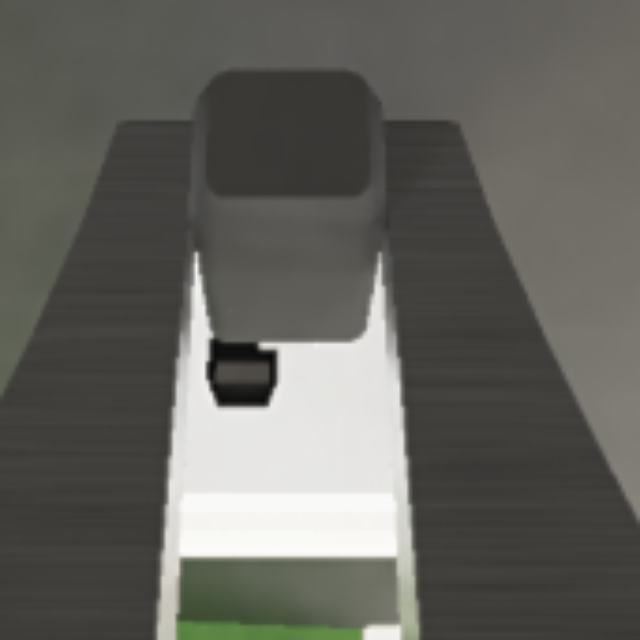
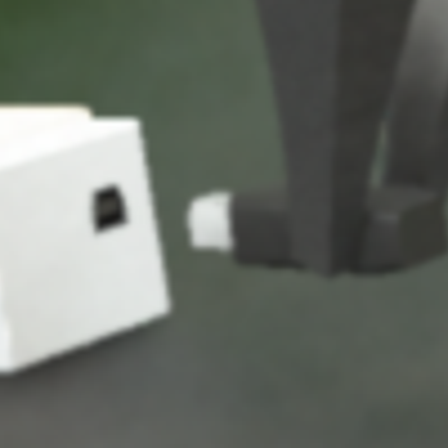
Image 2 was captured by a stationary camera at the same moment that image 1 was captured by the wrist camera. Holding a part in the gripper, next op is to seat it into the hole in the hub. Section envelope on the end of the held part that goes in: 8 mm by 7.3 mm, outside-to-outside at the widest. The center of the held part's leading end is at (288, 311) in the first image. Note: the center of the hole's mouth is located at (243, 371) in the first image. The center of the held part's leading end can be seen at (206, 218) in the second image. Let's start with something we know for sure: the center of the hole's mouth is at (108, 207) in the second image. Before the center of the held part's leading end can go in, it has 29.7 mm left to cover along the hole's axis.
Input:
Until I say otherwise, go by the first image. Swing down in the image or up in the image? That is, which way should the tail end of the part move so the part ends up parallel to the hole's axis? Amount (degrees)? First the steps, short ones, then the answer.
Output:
Tip at (288, 311)
30 mm back along its center line: (288, 216)
If it were straight, that would be at (292, 227)
The difference has a component of 10.8 px up in the image
At about 12.07 px/mm, that's 10.8 / 12.07 = 0.9 mm
Its tail end leans asin(0.9 / 30) = 2° that way, so its tip points down in the image
So: down, 2°
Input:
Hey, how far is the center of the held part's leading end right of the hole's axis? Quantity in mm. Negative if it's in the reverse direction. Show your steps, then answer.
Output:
Tip at (288, 311), hole at (243, 371)
Gap along the axis ≈ 29.7 mm
Pushed straight in, it lands at (285, 370)
Its miss has a component of 42.1 px right
Scale that way ≈ 8.49 px/mm
Offset = 42.1 / 8.49 = 5.0 mm
So: 5.0
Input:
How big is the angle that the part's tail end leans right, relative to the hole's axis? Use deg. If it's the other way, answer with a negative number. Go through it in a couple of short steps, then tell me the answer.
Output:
Tip at (288, 311)
30 mm back along its center line: (288, 216)
If it were straight, that would be at (292, 227)
The difference has a component of 4.3 px left
At about 11.96 px/mm, that's 4.3 / 11.96 = 0.4 mm
Its tail end leans asin(0.4 / 30) = 1° that way, so its tip points right
So: -1
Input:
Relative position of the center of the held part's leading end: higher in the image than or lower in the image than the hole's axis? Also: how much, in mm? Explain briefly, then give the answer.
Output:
Tip at (288, 311), hole at (243, 371)
Gap along the axis ≈ 29.7 mm
Pushed straight in, it lands at (285, 370)
Its miss has a component of 1.5 px up in the image
Scale that way ≈ 9.03 px/mm
Offset = 1.5 / 9.03 = 0.2 mm
So: higher, 0.2 mm
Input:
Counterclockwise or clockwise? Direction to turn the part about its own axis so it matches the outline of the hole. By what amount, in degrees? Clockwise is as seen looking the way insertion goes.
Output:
0°
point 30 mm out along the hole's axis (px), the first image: (238, 312)
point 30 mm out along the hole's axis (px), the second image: (227, 211)
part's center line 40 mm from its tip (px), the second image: (381, 230)
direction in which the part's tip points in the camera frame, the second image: [-0.74, -0.11, 0.67]
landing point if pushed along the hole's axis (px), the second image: (88, 215)
